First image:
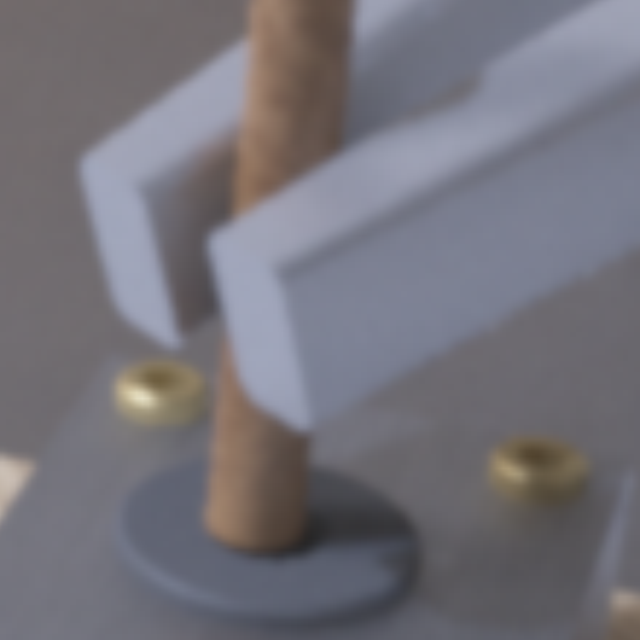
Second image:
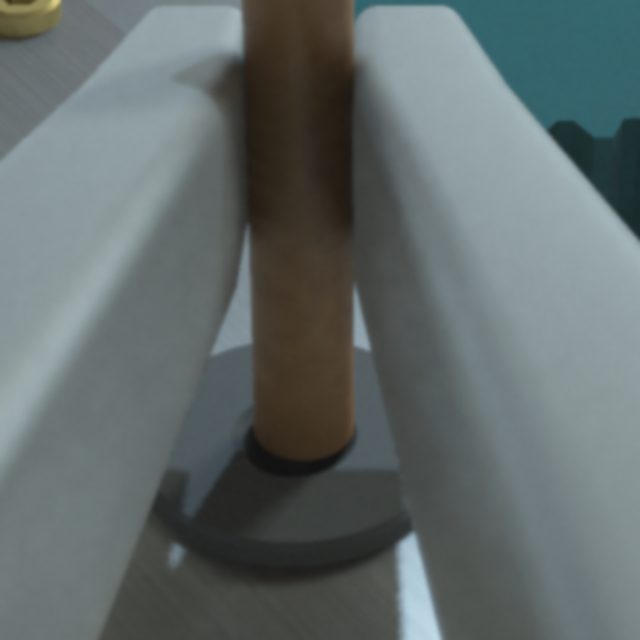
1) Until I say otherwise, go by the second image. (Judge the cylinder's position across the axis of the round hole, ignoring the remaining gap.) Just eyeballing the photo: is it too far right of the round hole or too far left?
It's too far right.
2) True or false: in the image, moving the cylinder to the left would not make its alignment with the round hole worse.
True
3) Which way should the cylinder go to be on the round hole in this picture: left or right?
left
